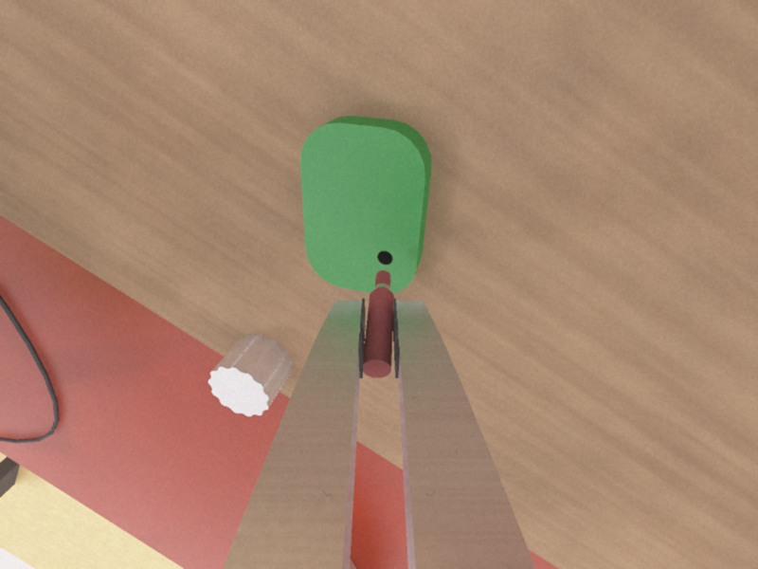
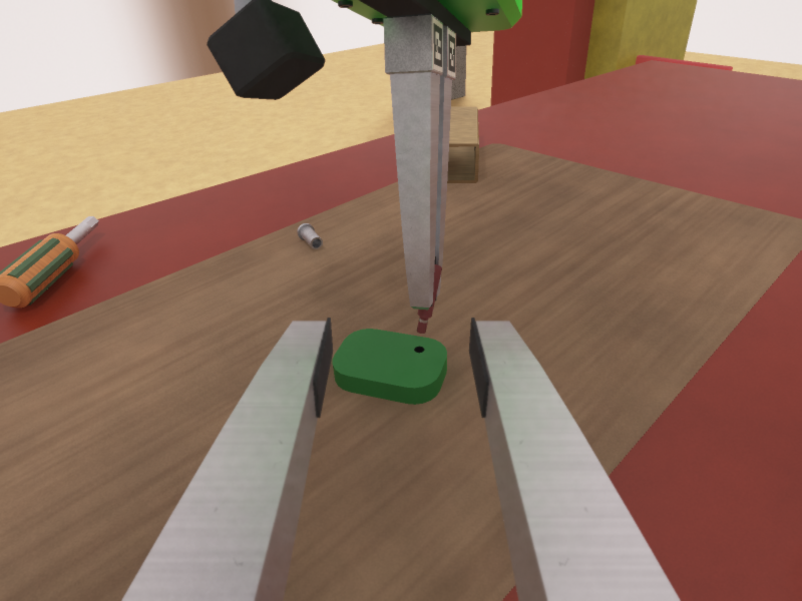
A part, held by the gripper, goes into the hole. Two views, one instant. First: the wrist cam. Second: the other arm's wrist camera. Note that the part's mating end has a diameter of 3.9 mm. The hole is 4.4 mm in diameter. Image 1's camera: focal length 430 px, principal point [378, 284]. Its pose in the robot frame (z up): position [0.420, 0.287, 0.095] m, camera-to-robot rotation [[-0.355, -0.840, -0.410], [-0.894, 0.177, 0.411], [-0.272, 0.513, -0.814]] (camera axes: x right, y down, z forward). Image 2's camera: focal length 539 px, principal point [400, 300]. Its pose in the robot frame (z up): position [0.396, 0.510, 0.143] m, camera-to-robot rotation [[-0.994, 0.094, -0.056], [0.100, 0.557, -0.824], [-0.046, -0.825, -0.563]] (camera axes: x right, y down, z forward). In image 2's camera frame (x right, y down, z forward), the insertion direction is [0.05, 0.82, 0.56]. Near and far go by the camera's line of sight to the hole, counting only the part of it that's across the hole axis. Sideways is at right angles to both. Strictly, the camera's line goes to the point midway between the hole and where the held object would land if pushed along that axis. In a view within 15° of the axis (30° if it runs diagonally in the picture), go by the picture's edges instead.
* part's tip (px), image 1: [383, 275]
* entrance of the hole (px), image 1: [385, 257]
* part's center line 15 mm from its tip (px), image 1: [380, 317]
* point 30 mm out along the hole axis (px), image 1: [348, 322]
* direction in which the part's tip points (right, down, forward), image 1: [0.05, -0.66, 0.75]
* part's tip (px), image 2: [421, 331]
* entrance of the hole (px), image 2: [419, 349]
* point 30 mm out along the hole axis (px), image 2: [417, 291]
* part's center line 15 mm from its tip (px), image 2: [427, 299]
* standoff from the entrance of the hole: 8.4 mm
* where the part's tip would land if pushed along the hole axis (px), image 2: [421, 347]
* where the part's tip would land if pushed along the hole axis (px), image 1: [391, 260]
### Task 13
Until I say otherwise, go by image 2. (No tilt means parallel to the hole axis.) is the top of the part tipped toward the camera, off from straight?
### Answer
no
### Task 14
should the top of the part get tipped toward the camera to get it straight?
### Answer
yes
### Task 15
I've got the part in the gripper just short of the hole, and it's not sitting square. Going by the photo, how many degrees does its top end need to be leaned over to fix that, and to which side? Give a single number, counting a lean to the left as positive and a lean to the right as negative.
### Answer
12.2°
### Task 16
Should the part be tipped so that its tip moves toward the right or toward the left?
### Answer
Its tip should move toward the right.
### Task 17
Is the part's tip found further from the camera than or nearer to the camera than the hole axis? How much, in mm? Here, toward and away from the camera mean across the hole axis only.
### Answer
1.6 mm further
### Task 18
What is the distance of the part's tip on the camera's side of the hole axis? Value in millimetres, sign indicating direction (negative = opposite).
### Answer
-1.6
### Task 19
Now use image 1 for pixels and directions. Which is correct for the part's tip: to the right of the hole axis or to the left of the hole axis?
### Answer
right
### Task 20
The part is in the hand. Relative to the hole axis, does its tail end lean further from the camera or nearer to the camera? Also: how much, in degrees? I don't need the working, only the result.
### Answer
3.4° further
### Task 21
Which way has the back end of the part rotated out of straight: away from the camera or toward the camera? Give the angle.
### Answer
Away from the camera, 3.4°
